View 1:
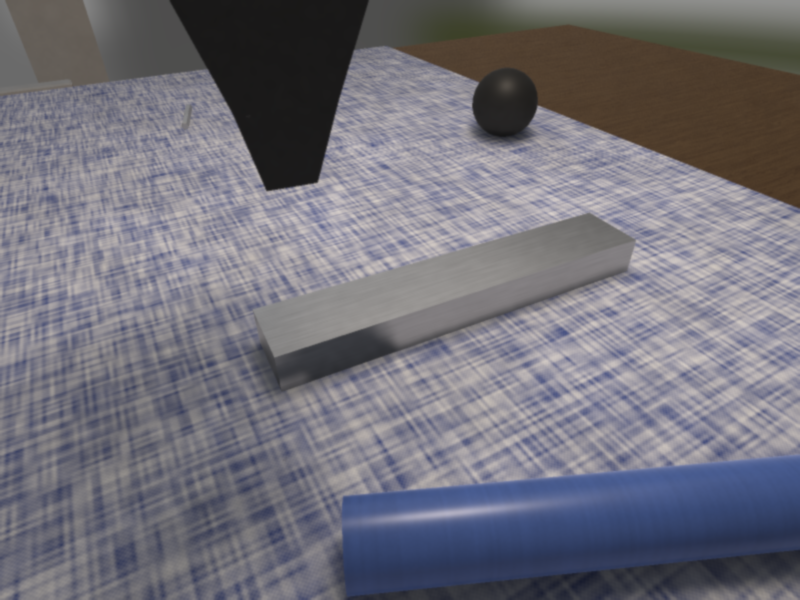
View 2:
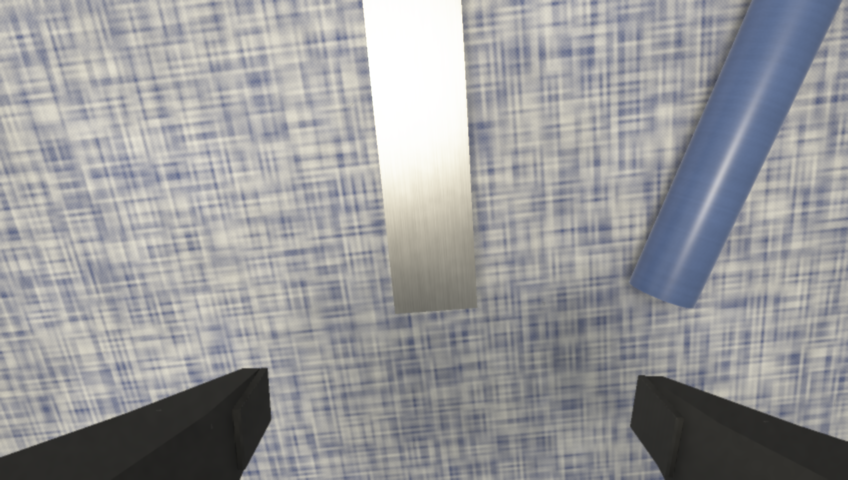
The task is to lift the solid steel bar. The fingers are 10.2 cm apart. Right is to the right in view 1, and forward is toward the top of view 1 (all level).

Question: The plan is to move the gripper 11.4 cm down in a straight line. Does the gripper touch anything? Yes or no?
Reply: No
